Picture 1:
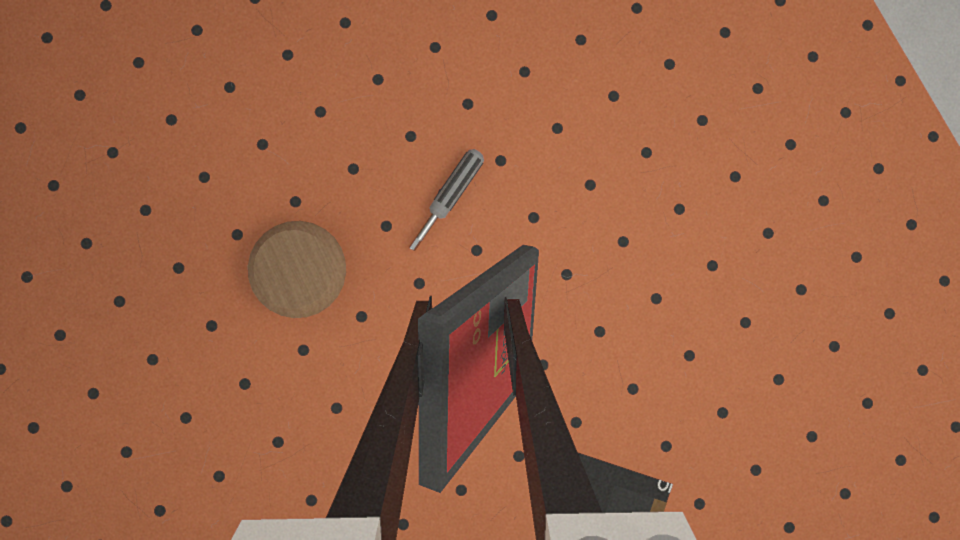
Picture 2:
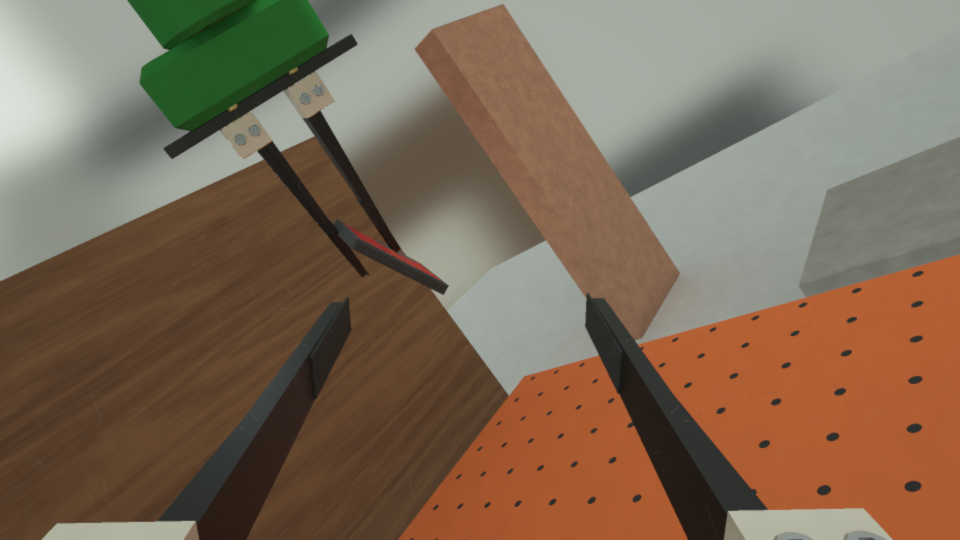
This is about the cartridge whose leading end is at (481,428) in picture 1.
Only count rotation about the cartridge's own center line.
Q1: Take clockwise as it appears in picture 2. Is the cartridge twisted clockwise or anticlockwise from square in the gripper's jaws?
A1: Anticlockwise

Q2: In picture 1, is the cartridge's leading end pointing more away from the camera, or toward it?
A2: Away
